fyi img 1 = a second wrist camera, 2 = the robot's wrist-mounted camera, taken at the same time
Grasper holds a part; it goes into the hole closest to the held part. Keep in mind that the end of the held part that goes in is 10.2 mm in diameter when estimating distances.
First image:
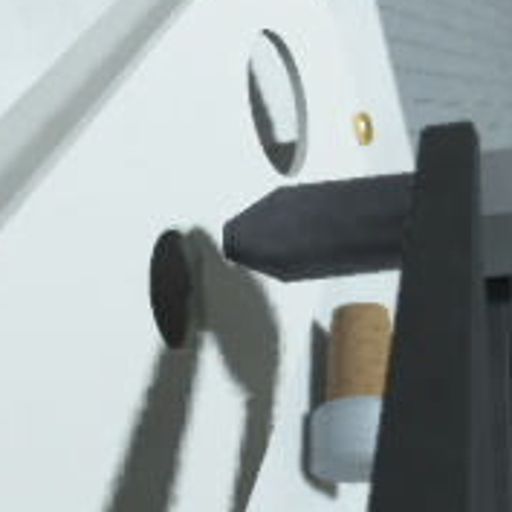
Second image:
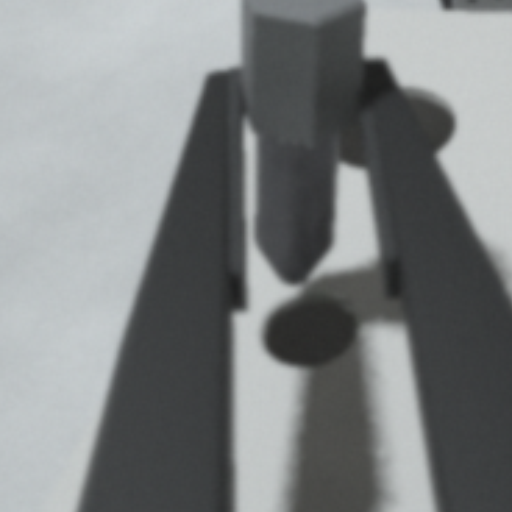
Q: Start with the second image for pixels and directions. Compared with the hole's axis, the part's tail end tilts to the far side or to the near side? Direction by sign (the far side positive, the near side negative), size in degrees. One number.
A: 2
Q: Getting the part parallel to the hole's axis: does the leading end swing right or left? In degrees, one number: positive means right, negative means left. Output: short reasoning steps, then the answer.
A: Leading end at [292, 276]
30 mm back along its center line: [300, 75]
If it were straight, that would be at [249, 87]
The difference has a component of 52.5 px right
At about 8.68 px/mm, that's 52.5 / 8.68 = 6.0 mm
Its tail end leans asin(6.0 / 30) = 12° that way, so its leading end points left
Answer: 12
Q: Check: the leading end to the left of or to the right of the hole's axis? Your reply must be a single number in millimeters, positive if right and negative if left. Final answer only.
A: -0.6
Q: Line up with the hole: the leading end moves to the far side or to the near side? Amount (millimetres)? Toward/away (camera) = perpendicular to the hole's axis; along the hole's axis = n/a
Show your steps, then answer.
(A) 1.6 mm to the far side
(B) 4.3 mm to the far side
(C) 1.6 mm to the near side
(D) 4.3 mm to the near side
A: The second image: leading end at [292, 276], hole at [309, 327]
The first image: leading end at [227, 240], hole at [180, 288]
Let g be the gap along the axis, d the offset away from the second image's camera, and s the offset to the right in the second image
s ≈ -0.6 mm
In the second image it looks 6.7 mm out along the axis: 0.69 g + 0.72 d = 6.7
In the first image it looks -4.0 mm across the axis (down is positive): -0.87 d + 0.5 s = -4.0
Solving: g = 5.3 mm, d = 4.3 mm
Answer: D
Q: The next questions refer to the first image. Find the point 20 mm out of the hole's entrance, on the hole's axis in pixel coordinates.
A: [354, 256]
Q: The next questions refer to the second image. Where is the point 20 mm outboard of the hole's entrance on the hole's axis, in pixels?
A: [282, 209]
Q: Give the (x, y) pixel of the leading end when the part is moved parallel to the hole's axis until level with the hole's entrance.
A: [299, 304]
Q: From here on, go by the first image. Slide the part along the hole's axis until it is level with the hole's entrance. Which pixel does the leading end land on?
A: [183, 248]
